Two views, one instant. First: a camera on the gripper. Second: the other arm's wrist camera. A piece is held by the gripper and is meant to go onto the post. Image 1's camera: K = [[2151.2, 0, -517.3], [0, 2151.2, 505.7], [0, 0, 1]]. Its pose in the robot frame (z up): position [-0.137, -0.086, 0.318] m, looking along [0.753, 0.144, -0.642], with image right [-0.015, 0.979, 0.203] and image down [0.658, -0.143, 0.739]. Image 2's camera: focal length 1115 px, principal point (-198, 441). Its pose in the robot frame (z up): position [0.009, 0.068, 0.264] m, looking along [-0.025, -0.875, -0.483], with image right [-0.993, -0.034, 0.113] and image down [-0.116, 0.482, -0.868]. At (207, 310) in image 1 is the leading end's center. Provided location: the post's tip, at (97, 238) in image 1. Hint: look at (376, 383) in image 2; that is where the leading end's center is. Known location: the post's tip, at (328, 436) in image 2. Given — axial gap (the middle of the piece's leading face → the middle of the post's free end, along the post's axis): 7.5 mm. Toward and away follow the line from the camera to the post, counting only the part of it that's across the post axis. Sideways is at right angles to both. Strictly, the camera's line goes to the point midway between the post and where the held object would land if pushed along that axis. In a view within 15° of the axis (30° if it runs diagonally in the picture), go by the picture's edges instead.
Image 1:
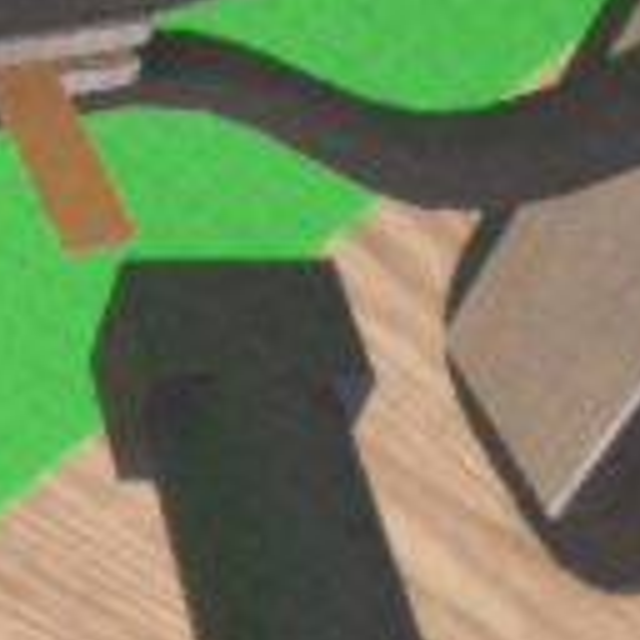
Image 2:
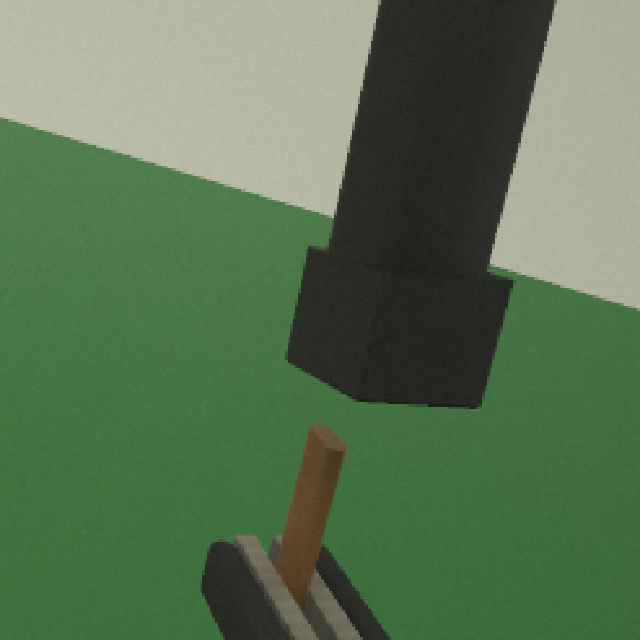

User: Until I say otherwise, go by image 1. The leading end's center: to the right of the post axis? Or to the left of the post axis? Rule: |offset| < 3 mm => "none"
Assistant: Right

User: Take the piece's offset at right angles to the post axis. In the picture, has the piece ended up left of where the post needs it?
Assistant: No

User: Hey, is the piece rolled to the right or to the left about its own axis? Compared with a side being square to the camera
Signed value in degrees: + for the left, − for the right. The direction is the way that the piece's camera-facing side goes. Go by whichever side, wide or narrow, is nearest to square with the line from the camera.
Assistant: -25

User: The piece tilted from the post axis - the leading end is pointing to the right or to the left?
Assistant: Right

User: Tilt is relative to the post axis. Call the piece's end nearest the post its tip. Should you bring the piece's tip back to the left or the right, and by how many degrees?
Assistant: The left, 7°

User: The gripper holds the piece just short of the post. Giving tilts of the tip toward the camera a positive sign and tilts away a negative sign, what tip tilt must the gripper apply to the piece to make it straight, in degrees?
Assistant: +9°

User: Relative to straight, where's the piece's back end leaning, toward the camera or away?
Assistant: It's leaning toward the camera.
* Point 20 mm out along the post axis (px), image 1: (212, 479)
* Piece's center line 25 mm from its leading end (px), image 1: (302, 626)
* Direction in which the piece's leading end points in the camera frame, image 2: [-0.07, 0.95, 0.31]
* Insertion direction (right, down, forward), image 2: [0.00, 0.88, 0.48]
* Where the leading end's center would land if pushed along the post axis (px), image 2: (354, 461)
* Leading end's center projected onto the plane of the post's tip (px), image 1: (164, 224)

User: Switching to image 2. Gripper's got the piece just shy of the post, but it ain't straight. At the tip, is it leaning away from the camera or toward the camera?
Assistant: Toward

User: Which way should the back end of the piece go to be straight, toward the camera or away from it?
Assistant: Toward the camera, by 11°.
